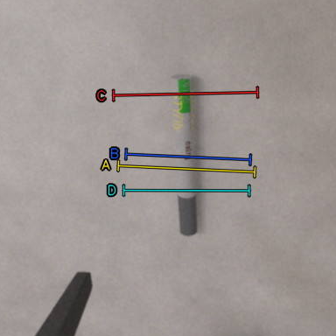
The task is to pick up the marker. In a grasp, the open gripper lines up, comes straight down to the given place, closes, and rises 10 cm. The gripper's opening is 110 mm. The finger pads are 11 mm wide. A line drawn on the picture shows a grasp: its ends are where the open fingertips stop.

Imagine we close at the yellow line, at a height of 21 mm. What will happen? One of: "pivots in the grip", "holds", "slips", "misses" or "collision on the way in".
misses
